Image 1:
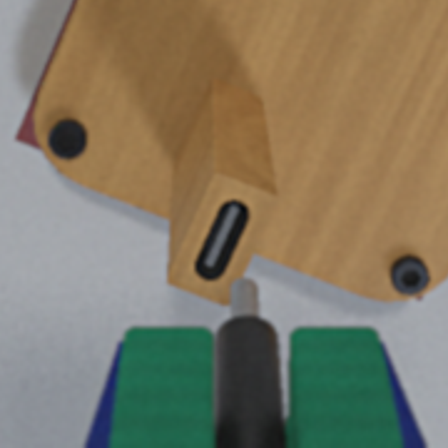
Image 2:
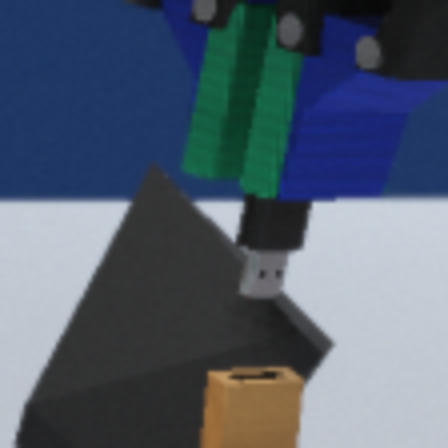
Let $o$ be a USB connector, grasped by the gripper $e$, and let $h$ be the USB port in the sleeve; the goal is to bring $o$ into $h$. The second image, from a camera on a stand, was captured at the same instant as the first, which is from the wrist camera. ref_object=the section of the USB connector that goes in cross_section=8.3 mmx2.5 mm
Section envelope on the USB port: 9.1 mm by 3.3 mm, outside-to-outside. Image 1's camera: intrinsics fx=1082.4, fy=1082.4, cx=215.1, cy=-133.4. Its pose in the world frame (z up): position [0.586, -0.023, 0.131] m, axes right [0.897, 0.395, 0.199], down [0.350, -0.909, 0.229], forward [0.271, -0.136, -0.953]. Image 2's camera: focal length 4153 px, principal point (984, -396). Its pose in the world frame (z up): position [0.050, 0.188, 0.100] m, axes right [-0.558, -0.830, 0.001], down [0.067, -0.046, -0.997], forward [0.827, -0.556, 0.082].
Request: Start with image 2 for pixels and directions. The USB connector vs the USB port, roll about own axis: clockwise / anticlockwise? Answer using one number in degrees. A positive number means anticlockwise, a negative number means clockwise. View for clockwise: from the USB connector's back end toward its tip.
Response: 23.3
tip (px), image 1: (244, 315)
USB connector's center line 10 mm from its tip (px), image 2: (273, 227)
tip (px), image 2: (259, 294)
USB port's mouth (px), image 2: (256, 376)
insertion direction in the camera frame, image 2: [-0.11, 0.99, 0.09]
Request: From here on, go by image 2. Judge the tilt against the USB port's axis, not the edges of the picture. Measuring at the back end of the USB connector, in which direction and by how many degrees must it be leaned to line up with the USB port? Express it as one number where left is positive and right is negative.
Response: +5.5°
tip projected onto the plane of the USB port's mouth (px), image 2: (252, 372)
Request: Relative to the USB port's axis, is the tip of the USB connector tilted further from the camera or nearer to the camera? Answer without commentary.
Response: nearer
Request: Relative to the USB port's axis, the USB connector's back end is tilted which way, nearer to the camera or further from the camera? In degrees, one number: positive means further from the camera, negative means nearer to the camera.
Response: 4.9
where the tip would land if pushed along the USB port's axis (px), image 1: (239, 248)
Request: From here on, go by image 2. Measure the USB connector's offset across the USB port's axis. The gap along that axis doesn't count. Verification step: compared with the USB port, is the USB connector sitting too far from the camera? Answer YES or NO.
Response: YES
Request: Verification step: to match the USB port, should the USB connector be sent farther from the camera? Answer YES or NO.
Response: NO
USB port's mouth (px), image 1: (222, 240)
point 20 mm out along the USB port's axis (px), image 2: (269, 243)
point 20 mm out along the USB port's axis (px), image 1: (227, 363)
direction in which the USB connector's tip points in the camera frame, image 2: [-0.19, 0.98, -0.01]
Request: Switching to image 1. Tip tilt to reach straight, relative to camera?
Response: 7.2° away from the camera.
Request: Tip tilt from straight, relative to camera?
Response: 7.2° toward the camera.
